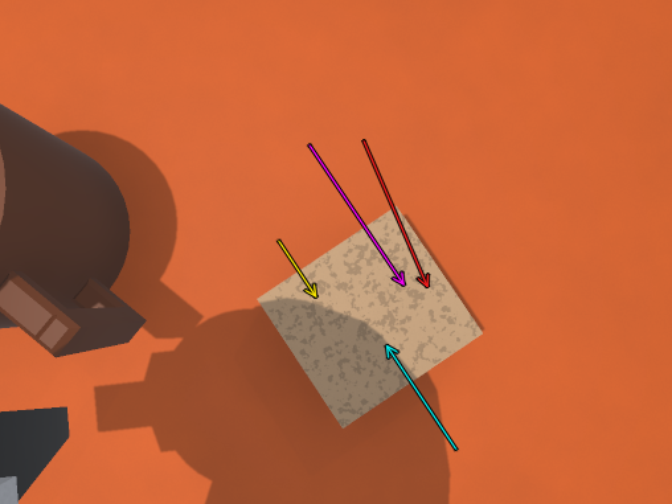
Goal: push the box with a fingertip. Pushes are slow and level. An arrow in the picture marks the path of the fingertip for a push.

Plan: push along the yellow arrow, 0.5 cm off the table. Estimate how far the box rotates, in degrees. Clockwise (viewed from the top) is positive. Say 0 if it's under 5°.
-13
